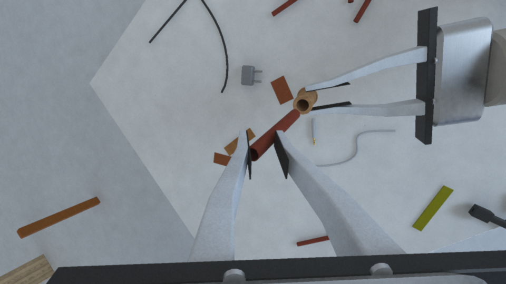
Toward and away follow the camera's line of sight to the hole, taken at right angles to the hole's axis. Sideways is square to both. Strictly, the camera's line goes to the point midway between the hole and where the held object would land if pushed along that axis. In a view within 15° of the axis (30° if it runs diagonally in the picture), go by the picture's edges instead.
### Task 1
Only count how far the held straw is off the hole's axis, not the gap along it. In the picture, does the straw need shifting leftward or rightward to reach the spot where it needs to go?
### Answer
It needs shifting rightward.
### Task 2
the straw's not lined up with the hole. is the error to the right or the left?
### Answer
to the left
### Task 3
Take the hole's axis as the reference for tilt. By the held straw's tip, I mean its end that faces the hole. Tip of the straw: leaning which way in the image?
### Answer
Right
